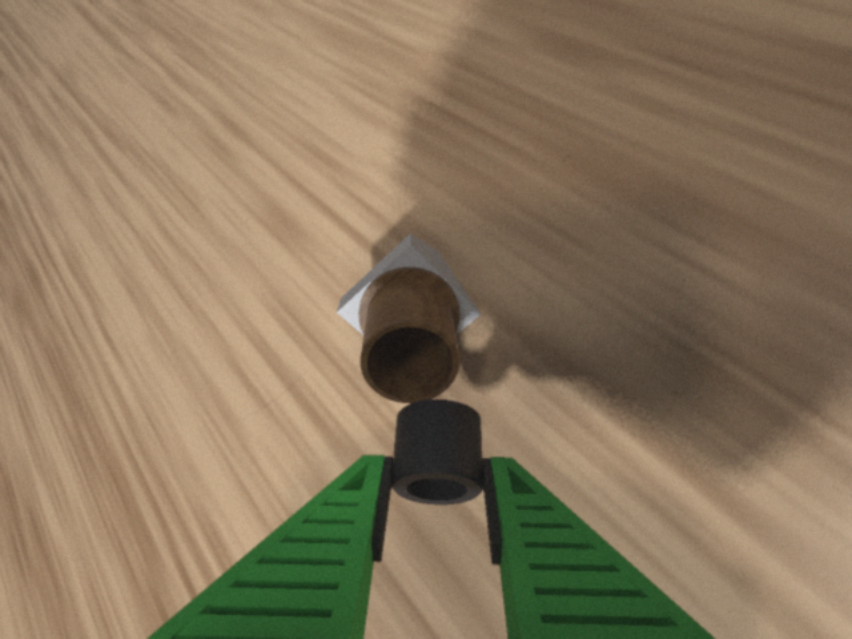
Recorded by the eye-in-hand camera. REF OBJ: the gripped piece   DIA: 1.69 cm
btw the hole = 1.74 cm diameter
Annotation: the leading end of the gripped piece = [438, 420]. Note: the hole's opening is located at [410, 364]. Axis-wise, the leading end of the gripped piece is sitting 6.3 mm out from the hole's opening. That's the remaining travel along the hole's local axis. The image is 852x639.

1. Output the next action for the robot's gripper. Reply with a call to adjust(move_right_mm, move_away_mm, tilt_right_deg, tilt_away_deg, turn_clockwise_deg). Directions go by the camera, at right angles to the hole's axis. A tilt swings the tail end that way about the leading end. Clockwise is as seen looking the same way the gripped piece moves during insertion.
adjust(-5.1, -9.6, 5, -23, 0)
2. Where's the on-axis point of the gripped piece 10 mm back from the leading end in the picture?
[437, 468]
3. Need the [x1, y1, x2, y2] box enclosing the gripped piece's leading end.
[396, 399, 481, 439]
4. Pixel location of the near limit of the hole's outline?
[407, 326]
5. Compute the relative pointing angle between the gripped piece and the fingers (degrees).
28°
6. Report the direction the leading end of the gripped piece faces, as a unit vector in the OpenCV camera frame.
[0.04, -0.78, 0.63]
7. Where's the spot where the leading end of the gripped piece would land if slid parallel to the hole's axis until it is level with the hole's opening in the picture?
[436, 401]
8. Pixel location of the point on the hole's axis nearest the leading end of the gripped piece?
[410, 382]
